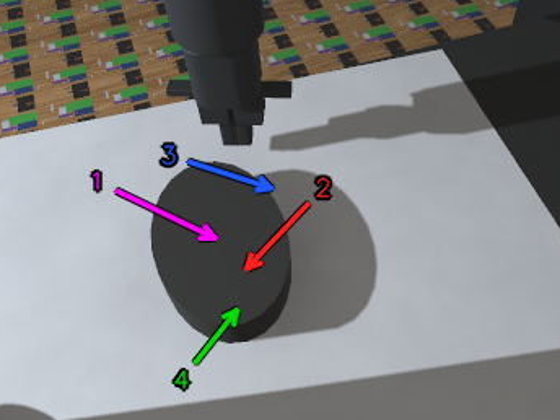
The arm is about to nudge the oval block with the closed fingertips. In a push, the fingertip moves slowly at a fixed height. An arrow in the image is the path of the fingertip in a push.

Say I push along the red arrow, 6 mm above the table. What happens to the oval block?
It slides, and turns clockwise by about 30° (seen from above).
